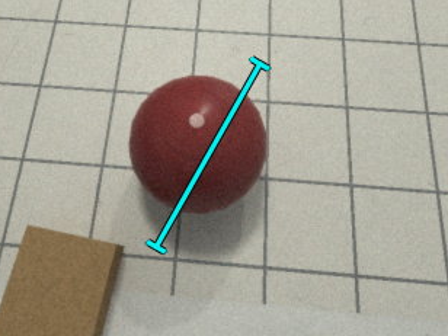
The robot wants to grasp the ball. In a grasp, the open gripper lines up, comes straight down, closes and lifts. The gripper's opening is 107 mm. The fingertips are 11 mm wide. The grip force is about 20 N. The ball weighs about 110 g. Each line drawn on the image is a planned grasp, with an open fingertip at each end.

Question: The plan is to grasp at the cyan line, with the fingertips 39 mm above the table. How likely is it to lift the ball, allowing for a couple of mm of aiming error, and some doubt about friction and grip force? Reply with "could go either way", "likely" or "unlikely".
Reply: likely
